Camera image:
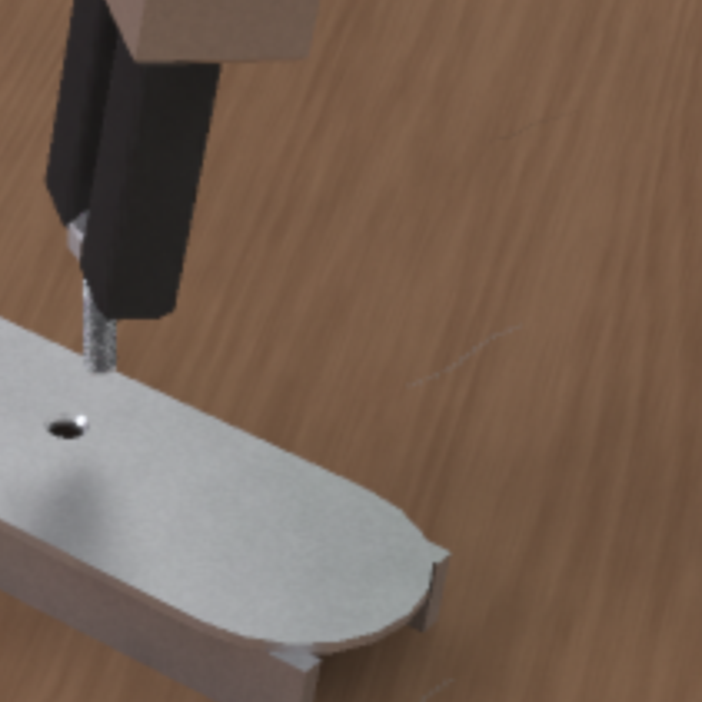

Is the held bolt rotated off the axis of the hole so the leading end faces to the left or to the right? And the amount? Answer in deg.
right, 6°

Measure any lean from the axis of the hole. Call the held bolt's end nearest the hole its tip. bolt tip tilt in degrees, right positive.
6
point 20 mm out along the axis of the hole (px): [83, 286]
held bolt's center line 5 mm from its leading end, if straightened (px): [105, 331]

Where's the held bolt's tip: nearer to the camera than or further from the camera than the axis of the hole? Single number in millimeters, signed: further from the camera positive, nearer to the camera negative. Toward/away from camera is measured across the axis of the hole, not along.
1

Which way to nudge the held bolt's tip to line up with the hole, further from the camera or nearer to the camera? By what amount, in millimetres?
nearer, 1 mm
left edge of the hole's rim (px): [49, 423]
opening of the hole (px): [66, 425]

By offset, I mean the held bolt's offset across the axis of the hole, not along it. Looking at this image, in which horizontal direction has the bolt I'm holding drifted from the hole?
To the right.

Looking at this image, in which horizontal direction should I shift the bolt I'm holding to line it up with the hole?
To the left.
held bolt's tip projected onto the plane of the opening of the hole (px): [93, 423]

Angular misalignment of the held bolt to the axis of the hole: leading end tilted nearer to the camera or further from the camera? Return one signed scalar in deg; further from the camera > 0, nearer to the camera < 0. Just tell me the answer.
2
